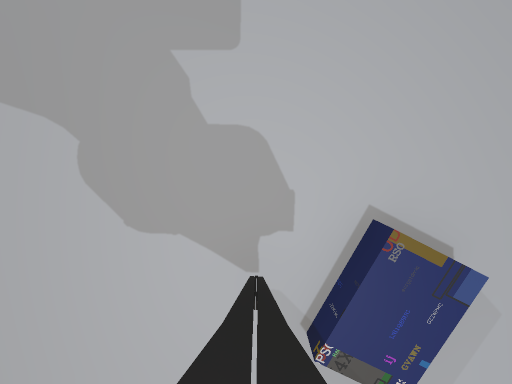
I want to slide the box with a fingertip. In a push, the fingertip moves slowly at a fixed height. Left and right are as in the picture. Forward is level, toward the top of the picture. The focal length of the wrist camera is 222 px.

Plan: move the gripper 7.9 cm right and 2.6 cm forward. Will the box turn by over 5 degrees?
Yes
